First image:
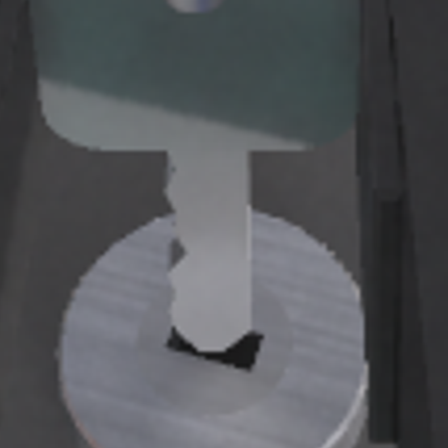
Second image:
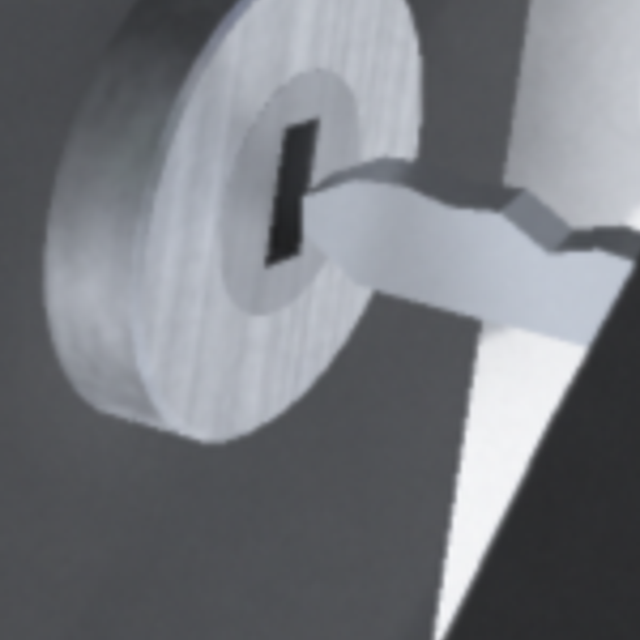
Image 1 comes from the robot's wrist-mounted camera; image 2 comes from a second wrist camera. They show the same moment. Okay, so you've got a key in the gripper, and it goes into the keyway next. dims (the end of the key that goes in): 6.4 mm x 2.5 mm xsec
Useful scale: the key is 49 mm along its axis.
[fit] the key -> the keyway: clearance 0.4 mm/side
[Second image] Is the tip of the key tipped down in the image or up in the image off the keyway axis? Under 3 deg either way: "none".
none
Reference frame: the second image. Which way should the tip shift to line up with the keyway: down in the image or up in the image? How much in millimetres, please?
Up, 0.2 mm
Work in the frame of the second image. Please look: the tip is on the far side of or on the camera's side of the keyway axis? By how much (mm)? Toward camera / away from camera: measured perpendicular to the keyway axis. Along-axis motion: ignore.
Camera's side, 0.5 mm
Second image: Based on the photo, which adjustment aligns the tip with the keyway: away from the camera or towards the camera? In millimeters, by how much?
Away, 0.5 mm
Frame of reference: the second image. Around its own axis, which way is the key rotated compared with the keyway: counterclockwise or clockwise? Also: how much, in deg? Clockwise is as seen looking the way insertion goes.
Counterclockwise, 16.6 deg
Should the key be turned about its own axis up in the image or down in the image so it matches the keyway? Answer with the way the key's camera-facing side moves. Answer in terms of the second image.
Up
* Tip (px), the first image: (211, 335)
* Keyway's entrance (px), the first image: (214, 341)
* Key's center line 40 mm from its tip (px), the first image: (197, 13)
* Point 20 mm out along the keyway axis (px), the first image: (208, 195)
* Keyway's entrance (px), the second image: (291, 191)
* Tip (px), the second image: (317, 202)
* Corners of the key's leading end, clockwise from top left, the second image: (301, 197), (331, 173), (331, 207), (302, 231)
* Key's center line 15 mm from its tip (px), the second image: (588, 273)
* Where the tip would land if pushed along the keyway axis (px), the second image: (285, 193)
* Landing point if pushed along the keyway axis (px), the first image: (212, 347)
